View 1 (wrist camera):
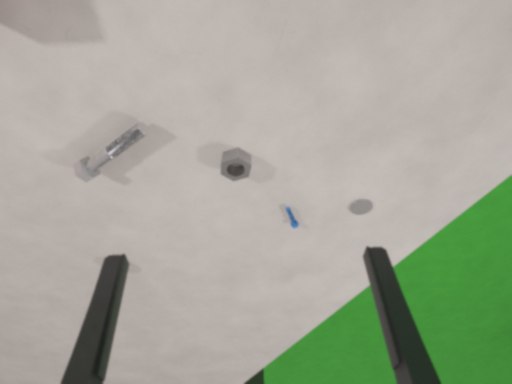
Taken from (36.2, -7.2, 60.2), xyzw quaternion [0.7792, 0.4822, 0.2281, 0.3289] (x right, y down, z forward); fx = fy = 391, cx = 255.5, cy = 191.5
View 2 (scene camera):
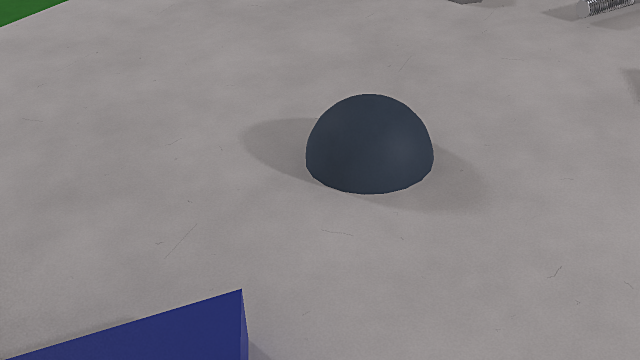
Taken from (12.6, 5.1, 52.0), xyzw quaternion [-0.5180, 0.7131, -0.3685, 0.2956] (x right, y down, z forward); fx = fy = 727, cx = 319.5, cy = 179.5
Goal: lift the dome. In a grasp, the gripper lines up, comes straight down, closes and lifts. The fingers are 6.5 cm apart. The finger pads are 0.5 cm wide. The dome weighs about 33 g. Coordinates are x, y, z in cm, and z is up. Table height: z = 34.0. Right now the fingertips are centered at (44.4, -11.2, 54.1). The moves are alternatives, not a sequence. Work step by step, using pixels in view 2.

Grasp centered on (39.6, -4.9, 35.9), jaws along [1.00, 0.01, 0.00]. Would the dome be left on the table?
Open fingertips: (349, 91) and (401, 157)
Their height above the table: 1.9 cm
Way in: clear.
The fingers overlap it by 1.1 cm from their tips.
They meet a corner or a slope.
That's too steep for friction to hold.
Answer: Yes

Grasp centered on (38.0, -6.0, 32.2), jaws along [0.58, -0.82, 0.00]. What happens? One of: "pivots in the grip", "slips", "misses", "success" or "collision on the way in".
Open fingertips: (368, 240) and (444, 173)
Their height above the table: -1.8 cm
Way in: a finger hits the table at (451, 143).
Answer: collision on the way in
